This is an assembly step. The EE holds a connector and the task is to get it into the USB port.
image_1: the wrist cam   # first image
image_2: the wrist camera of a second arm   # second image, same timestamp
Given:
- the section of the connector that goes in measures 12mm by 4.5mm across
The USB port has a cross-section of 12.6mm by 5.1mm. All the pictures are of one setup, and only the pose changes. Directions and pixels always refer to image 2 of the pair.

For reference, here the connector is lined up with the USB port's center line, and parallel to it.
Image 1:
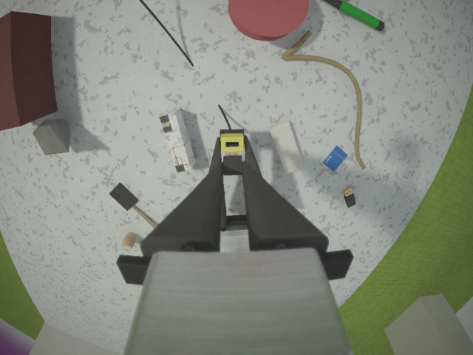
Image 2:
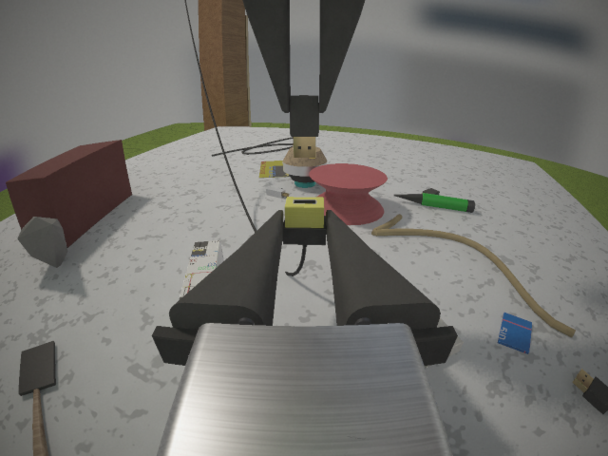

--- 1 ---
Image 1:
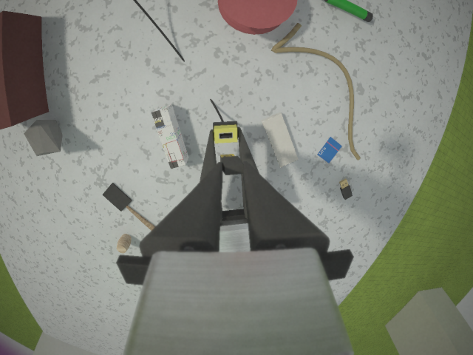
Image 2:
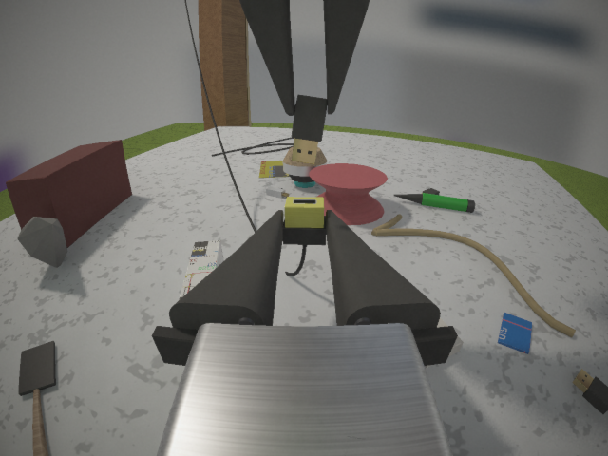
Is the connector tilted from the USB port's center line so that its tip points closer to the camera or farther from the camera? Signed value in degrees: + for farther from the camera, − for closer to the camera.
-3
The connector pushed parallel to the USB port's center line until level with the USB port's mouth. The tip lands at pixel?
(303, 210)
